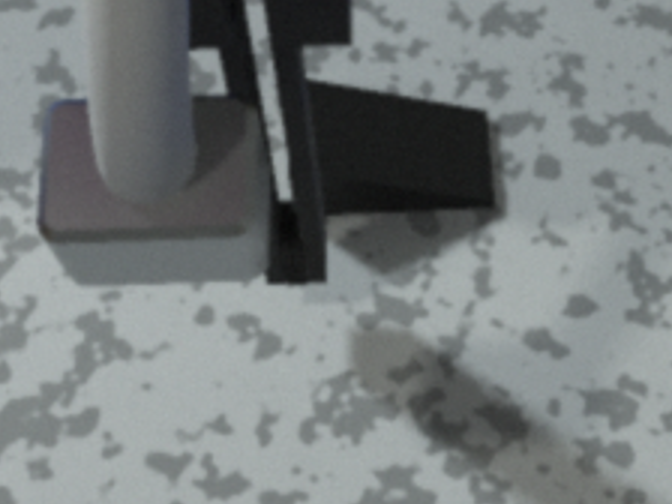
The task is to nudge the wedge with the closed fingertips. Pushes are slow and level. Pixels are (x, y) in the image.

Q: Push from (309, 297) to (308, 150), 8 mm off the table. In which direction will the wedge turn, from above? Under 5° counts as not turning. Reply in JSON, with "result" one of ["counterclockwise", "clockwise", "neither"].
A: {"result": "clockwise"}
